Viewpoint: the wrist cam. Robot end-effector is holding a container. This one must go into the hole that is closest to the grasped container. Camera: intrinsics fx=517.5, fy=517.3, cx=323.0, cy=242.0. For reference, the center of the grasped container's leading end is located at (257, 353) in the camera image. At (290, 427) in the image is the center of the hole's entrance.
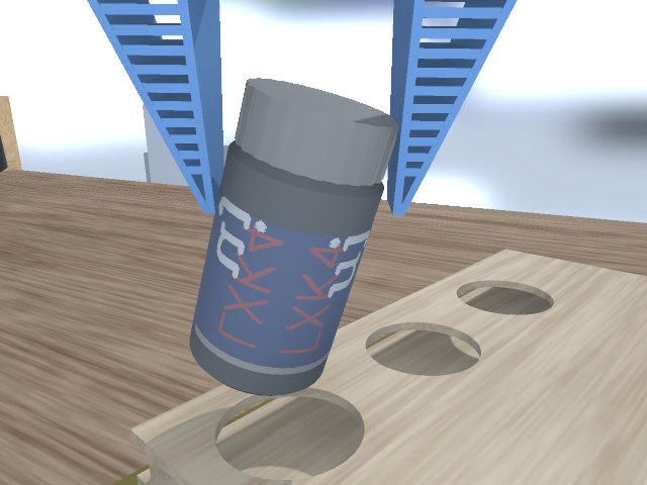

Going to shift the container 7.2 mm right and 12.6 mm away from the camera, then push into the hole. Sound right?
Not yet. That move goes the wrong way. Tilt the container's top 15.5° left and 9.7° away from the camera, pivoting on its lower end. Move the container 7.2 mm right and 12.6 mm toward the camera. Then slide it straight in.
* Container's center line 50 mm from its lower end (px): (306, 170)
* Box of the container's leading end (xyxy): [196, 318, 314, 395]
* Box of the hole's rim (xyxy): [214, 387, 364, 479]
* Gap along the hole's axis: 13.6 mm
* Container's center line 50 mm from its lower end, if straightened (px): (245, 156)
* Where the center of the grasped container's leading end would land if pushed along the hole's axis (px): (260, 400)
